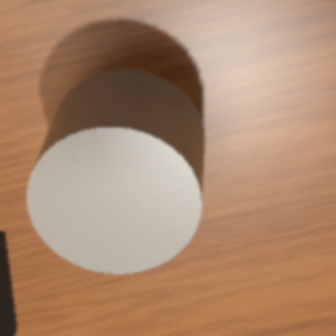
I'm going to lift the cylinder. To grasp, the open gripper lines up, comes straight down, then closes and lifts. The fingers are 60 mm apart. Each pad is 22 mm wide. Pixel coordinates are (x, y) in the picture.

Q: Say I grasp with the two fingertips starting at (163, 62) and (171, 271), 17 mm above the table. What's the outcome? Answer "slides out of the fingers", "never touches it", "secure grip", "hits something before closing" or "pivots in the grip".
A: secure grip
